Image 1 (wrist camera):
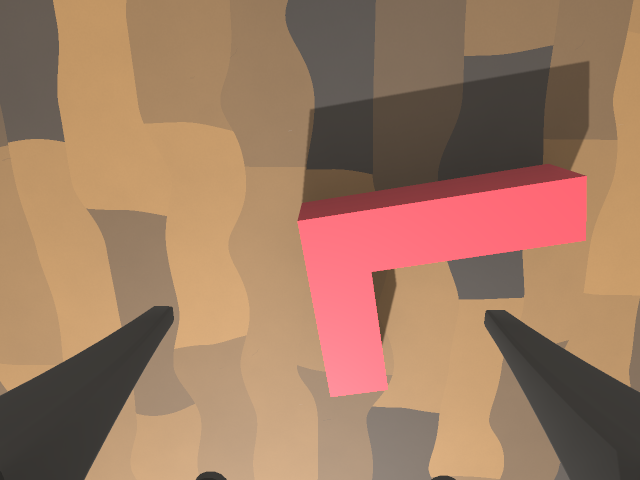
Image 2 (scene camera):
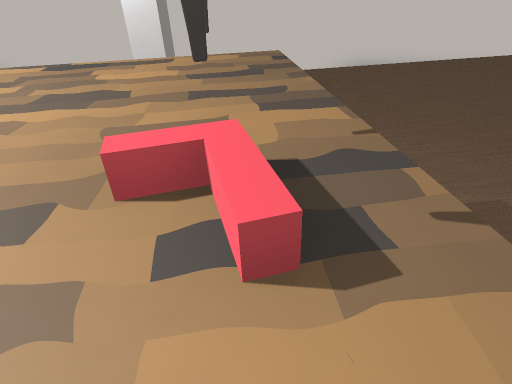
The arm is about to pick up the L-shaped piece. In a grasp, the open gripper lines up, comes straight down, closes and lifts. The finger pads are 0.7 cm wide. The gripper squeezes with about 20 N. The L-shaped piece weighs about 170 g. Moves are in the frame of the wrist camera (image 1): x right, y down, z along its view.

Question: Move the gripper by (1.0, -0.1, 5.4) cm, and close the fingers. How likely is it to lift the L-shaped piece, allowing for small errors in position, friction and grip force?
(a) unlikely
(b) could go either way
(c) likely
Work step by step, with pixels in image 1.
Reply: Open fingertips: (232, 291) and (462, 294)
Their height above the table: 3.7 cm
Way in: clear.
Between the pads: nothing. They close 0.2 cm short of it.
Answer: a
